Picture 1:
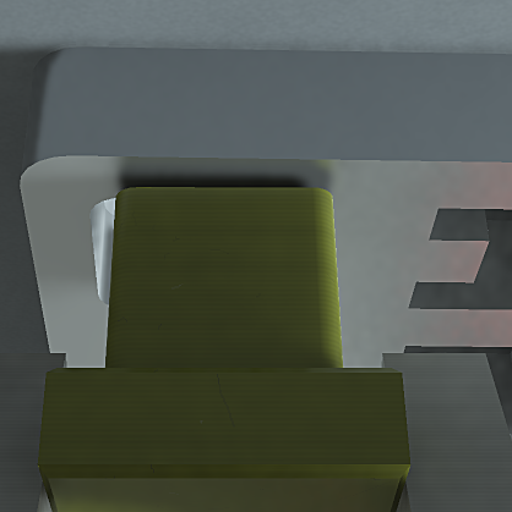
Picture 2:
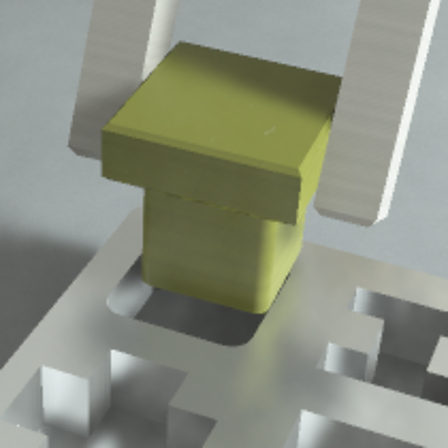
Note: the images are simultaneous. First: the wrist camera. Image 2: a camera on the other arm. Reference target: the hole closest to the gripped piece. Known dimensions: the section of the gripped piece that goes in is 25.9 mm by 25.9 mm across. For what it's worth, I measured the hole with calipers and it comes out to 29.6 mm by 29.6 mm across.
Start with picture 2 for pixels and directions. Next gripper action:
Shift the gripped piece 4.2 mm left and 6.1 mm toward the camera. Then slide it straight in.

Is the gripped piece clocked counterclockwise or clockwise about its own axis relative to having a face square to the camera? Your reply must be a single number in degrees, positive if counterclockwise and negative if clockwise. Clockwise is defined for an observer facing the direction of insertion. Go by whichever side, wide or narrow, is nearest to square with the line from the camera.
-17
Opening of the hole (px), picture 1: x=207, y=258
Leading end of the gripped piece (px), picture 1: x=224, y=242
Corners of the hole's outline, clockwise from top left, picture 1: x=88, y=197, x=330, y=200, x=311, y=312, x=99, y=309
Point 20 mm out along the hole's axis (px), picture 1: x=206, y=404
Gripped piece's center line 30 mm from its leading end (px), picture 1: x=224, y=479
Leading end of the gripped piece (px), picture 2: x=223, y=262
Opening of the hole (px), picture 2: x=200, y=286
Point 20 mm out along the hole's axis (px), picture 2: x=205, y=200
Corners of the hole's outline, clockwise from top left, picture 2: x=160, y=228, x=295, y=265, x=244, y=351, x=98, y=308
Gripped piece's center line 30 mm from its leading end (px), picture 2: x=233, y=129
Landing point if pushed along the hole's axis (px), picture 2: x=222, y=269
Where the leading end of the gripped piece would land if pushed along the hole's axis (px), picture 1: x=224, y=230

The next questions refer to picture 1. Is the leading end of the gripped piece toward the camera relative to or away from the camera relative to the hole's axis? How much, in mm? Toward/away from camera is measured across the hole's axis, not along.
Toward, 7.1 mm
